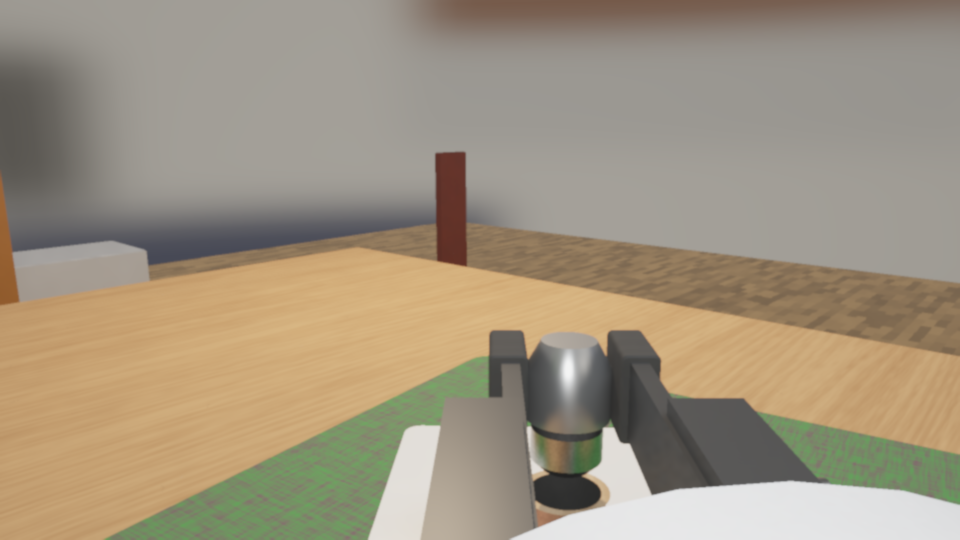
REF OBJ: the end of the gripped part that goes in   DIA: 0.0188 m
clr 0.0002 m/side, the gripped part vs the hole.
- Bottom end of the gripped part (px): (565, 465)
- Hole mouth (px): (565, 490)
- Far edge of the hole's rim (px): (565, 473)
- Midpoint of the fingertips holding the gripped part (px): (564, 369)
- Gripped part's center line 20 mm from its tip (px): (567, 393)
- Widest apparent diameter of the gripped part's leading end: 50 px
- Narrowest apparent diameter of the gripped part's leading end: 24 px
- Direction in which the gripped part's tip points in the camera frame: [0.00, 0.98, 0.21]
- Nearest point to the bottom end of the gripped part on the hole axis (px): (565, 465)
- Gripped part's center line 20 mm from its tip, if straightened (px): (567, 393)
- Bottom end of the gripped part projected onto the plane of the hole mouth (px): (565, 490)
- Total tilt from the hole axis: 0°
